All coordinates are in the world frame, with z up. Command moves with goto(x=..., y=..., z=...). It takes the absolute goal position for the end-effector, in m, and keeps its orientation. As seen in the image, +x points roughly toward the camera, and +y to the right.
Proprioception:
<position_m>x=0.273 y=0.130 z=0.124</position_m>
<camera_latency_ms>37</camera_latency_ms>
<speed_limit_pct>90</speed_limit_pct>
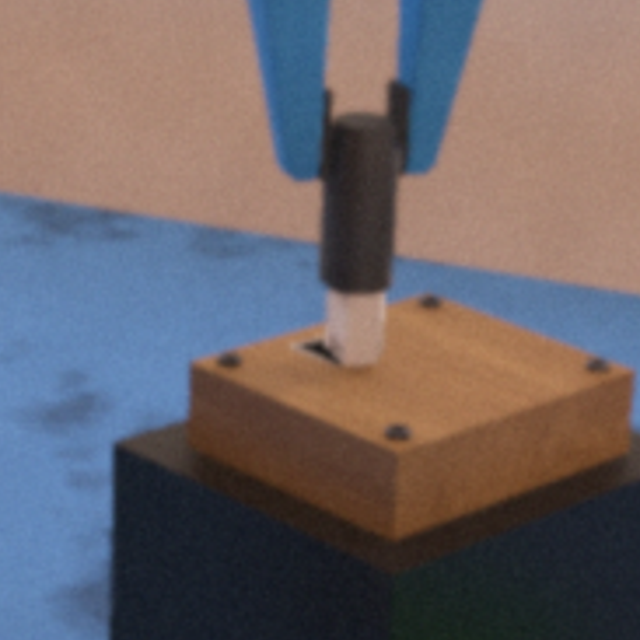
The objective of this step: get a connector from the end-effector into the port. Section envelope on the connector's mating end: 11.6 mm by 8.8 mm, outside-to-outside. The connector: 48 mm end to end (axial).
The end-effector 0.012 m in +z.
goto(x=0.273, y=0.130, z=0.136)
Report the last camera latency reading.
37 ms
